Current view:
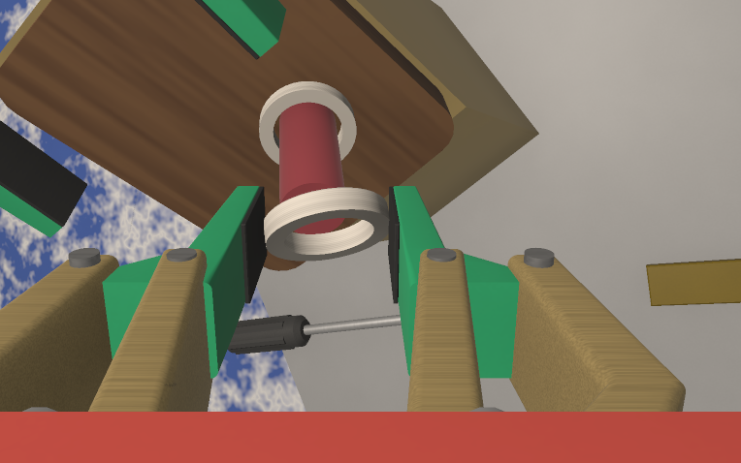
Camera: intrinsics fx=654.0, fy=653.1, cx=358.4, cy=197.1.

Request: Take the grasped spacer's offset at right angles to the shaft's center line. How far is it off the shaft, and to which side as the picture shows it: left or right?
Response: 3 mm to the right

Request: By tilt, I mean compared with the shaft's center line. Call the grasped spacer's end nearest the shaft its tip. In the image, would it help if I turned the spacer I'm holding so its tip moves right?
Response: Yes

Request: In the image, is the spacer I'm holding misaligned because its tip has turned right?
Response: No

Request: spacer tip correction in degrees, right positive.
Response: 5

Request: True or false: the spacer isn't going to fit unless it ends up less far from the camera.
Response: False

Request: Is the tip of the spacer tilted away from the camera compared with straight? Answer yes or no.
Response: no
